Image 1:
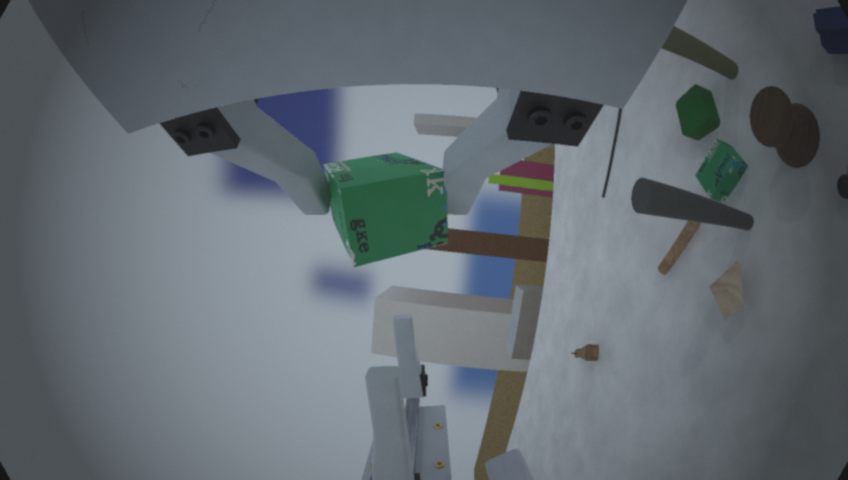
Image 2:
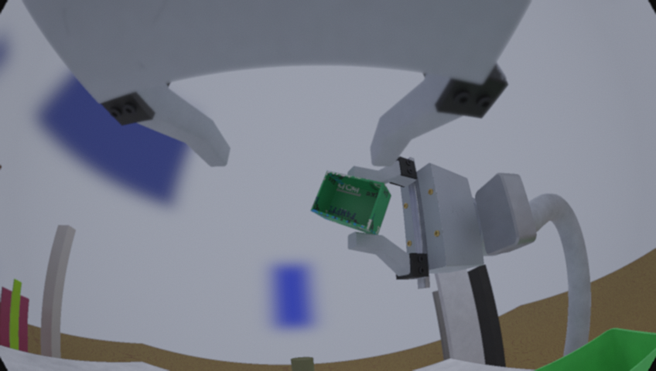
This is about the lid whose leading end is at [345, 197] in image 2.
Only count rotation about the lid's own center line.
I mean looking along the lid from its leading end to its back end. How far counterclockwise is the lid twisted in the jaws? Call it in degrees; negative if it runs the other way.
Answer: -24

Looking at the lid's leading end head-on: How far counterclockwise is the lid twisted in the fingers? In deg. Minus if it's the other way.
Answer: -24

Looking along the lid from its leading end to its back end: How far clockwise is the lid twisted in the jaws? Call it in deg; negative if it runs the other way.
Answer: +24

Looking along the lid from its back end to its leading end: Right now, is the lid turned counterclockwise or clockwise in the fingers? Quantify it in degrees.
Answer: 24° counterclockwise
